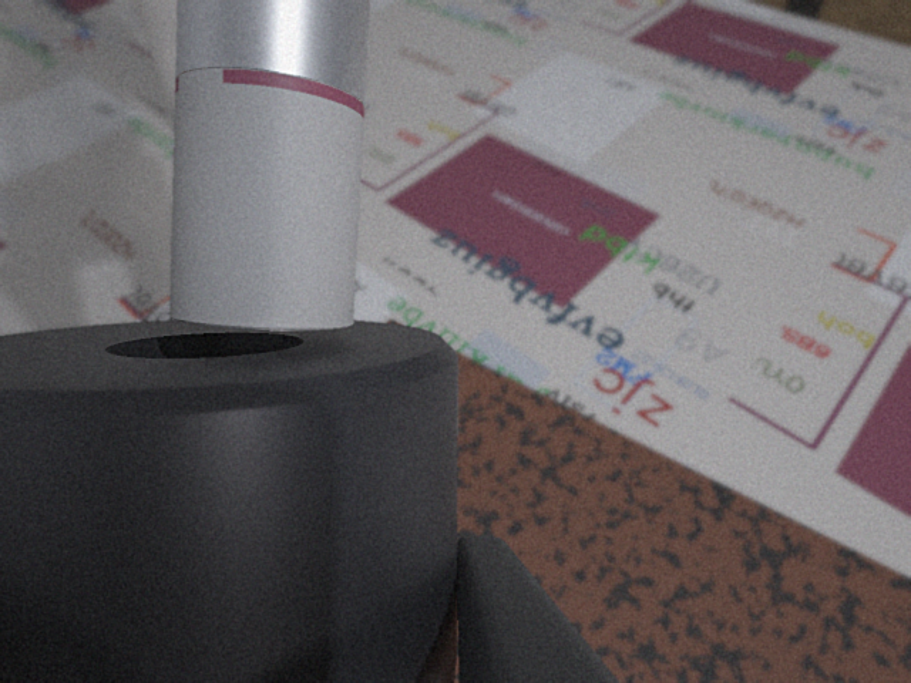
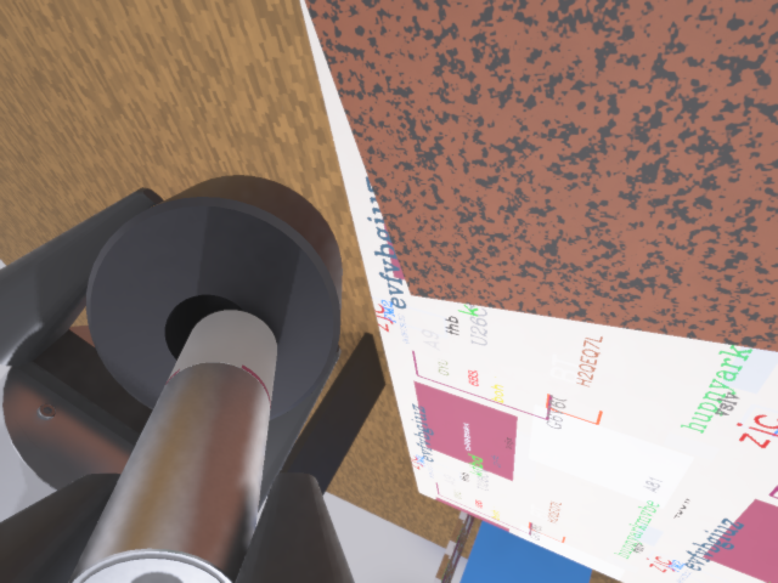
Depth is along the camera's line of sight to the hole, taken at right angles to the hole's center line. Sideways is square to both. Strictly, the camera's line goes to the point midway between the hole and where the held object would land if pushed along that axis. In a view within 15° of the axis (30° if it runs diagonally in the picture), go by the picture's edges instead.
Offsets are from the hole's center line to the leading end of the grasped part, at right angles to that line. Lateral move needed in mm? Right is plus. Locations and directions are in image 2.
-6.2 mm

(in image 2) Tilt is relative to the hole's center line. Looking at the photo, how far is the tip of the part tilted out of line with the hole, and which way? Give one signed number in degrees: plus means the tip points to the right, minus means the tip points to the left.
-4°

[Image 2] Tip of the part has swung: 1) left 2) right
1
